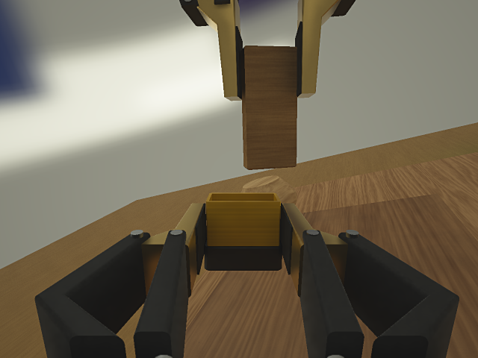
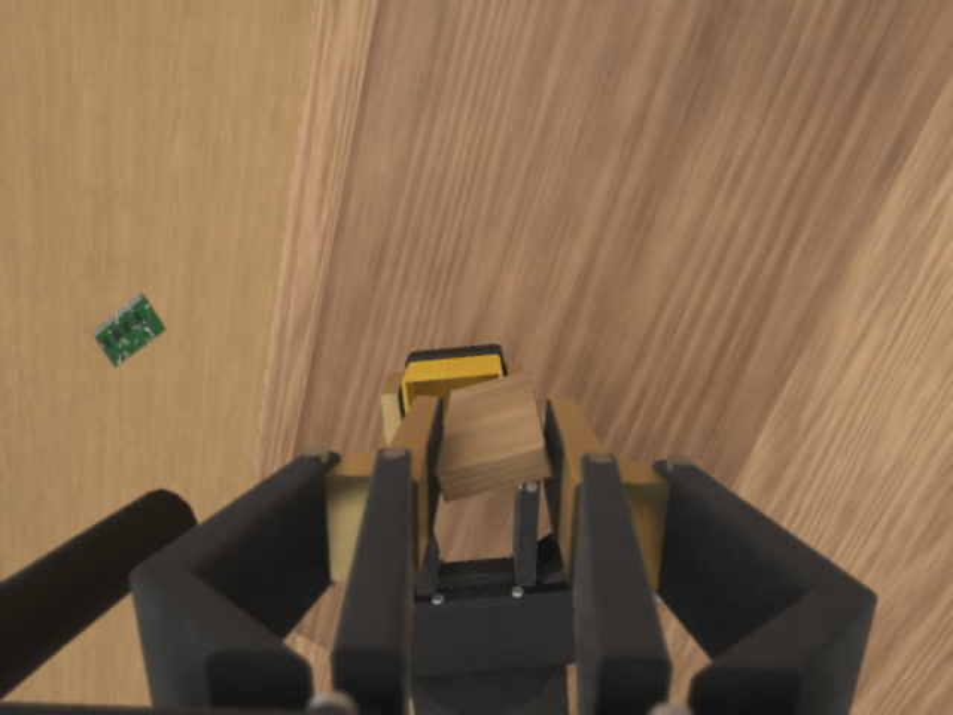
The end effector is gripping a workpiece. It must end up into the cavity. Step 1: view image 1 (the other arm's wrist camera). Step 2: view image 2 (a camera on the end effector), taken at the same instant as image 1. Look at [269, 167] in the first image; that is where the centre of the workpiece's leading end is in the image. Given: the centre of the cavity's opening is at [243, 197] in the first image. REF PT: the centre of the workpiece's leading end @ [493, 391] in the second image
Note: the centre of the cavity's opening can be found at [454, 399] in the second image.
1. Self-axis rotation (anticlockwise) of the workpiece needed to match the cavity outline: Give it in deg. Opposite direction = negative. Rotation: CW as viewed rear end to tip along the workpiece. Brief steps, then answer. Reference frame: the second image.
Across its tip, its midline runs from [457, 401] to [529, 381]
Matched to the cavity, that would run from [456, 394] to [530, 388]
So it's rolled about 11° anticlockwise
Answer: -11
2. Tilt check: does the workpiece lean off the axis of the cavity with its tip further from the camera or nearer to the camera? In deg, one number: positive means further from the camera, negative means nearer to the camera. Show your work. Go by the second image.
If it were straight, the workpiece would be seen about 18° from end-on
It's seen about 19° from end-on
Its rear end leans 19 - 18 = 1° further from the camera, so its tip points nearer to the camera
Answer: -1
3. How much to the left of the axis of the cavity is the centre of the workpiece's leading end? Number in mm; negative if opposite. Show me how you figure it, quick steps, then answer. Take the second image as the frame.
Tip at [493, 391], cavity at [454, 399]
Gap along the axis ≈ 14.6 mm
Pushed straight in, it lands at [491, 379]
Its miss has a component of 37.5 px to the right
Scale that way ≈ 2.77 px/mm
Offset = 37.5 / 2.77 = 13.5 mm
Answer: -13.5
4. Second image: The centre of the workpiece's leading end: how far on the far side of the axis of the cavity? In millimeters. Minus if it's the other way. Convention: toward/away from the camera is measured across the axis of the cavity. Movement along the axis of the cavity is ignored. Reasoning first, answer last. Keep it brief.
The second image: tip at [493, 391], cavity at [454, 399]
The first image: tip at [269, 167], cavity at [243, 197]
Let g be the gap along the axis, d the offset away from the second image's camera, and s the offset to the right in the second image
s ≈ 13.5 mm
In the second image it looks -3.7 mm out along the axis: 0.32 g + 0.94 d - 0.1 s = -3.7
In the first image it looks 15.7 mm out along the axis: 0.97 g - 0.24 d - 0.02 s = 15.7
Solving: g = 14.6 mm, d = -7.5 mm
Answer: -7.5
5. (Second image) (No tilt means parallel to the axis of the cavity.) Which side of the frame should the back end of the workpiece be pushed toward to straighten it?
Right
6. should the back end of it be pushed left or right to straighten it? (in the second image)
right
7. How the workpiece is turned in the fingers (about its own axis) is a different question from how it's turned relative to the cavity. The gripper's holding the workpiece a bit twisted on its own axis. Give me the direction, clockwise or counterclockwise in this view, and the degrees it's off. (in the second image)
Counterclockwise, 18°
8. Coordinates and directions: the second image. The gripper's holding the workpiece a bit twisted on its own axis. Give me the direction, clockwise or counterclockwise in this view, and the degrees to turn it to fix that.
Clockwise, 18°
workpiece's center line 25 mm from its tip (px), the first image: [269, 119]
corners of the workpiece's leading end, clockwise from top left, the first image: [245, 168], [289, 165], [294, 167], [248, 170]
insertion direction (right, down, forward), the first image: [0.00, 0.98, 0.18]
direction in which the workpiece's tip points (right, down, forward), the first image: [0.03, 0.98, 0.19]
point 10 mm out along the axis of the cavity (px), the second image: [453, 408]
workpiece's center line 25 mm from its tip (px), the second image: [493, 420]
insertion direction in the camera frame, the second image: [0.00, -0.25, 0.97]
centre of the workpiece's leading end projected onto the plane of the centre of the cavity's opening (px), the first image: [269, 194]
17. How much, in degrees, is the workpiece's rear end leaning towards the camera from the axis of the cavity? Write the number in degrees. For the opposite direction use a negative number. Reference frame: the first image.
1
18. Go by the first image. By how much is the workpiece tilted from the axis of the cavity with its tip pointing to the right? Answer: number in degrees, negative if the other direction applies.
2
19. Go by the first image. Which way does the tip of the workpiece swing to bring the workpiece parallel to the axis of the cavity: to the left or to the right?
left
